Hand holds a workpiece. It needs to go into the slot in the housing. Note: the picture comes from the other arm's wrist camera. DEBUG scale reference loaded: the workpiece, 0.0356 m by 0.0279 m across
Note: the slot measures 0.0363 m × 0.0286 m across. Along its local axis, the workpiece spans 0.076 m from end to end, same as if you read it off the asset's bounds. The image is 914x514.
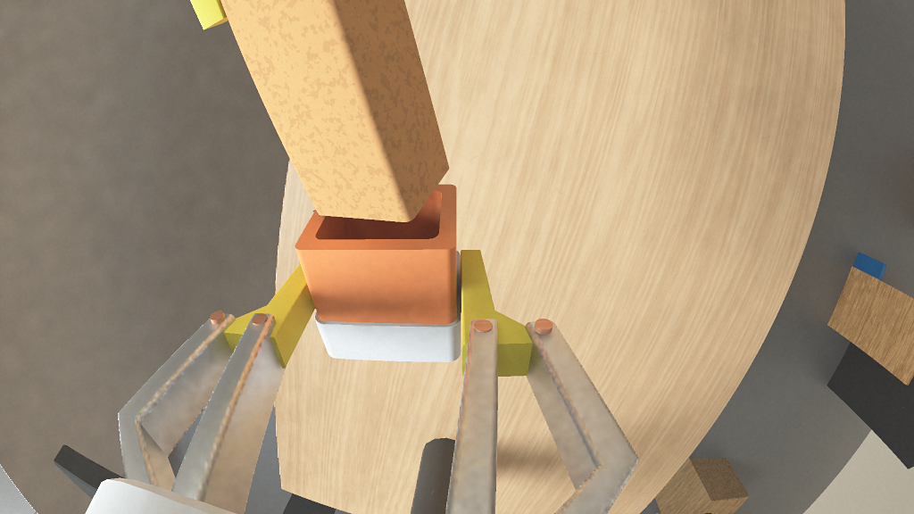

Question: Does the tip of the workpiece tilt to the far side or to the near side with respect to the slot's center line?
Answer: Far side

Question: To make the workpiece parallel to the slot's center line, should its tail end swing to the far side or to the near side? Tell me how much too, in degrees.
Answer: Far side, 3°

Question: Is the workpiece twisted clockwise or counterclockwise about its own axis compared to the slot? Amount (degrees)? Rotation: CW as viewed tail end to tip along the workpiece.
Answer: Clockwise, 23°

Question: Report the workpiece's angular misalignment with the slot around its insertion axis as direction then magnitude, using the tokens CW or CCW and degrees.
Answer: CW 23

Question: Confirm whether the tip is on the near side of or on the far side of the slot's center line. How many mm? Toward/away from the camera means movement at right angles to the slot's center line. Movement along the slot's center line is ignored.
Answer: Far side, 2.9 mm

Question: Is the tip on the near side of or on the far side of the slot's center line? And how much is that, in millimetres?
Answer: Far side, 2.9 mm

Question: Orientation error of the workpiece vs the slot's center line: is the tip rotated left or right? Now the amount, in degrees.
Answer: Right, 13°
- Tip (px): (382, 190)
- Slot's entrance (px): (381, 212)
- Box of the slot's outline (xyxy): [312, 190, 442, 239]
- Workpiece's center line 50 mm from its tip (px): (324, 33)
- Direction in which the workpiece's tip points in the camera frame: [0.21, 0.70, 0.68]
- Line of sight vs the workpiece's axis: 61°
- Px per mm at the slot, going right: 3.2
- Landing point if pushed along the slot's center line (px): (384, 207)
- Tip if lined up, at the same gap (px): (379, 195)
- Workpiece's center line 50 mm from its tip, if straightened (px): (368, 23)
